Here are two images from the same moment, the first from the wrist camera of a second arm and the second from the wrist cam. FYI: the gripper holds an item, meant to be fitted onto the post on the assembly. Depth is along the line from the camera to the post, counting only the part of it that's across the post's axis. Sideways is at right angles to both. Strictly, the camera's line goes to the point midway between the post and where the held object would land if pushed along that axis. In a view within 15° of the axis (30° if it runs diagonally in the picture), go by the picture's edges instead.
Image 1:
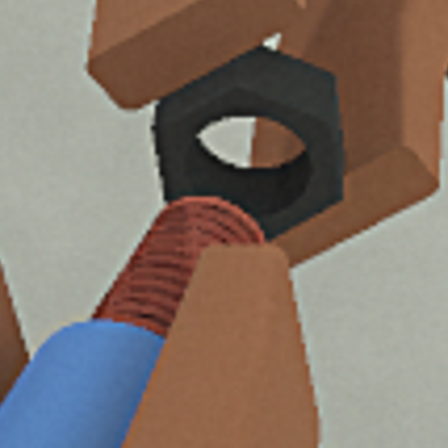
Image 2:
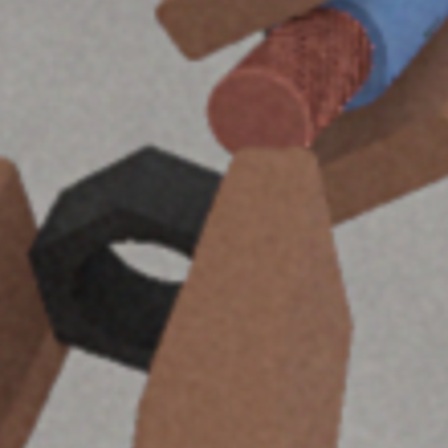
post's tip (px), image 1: [211, 241]
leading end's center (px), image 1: [249, 167]
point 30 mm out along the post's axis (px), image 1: [338, 25]
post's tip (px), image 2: [257, 120]
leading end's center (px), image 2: [173, 230]
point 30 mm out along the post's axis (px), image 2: [59, 320]
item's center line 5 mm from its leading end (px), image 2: [152, 279]
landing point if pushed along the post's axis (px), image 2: [244, 155]
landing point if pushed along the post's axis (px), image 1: [189, 268]
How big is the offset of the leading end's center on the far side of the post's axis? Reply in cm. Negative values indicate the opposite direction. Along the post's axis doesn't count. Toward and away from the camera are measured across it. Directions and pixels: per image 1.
+0.31
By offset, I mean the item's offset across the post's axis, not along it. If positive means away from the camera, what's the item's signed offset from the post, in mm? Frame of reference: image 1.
+3.1 mm
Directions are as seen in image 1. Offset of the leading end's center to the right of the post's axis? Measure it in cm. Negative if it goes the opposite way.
-0.03
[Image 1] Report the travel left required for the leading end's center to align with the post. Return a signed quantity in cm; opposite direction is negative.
-0.03
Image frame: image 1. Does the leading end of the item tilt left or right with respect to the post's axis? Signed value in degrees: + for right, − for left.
+12.3
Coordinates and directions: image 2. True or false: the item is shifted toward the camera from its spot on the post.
False
